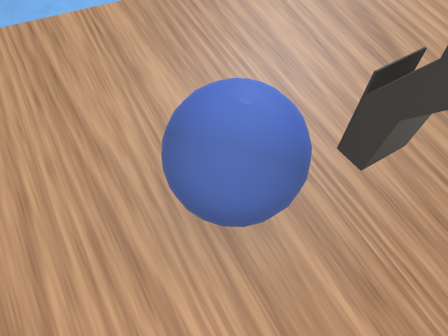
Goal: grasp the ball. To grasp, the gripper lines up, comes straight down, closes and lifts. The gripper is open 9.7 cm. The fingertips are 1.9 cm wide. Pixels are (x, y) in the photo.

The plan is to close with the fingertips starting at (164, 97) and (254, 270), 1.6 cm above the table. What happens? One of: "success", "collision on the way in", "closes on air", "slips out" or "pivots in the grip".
success
